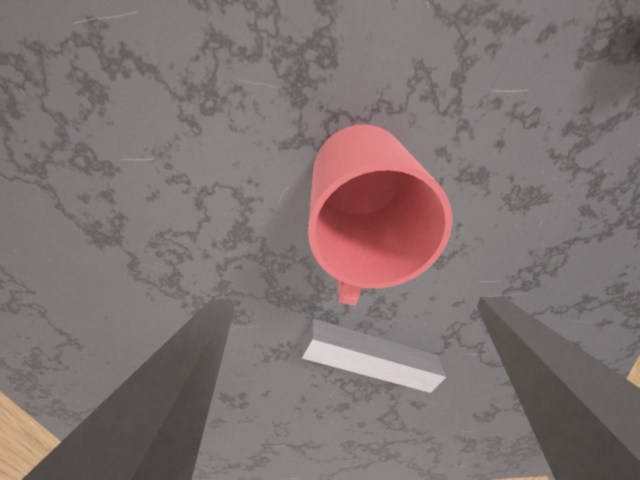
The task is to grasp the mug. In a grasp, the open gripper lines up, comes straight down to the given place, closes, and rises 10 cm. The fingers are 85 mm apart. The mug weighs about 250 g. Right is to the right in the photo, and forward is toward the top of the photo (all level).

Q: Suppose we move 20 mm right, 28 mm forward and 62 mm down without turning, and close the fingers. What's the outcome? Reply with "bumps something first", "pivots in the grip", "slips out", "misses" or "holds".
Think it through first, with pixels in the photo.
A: Open fingertips: [299, 171] and [479, 167]
Their height above the table: 109 mm
Way in: clear.
Between the pads: nothing. They close 7 mm short of it.
Answer: misses
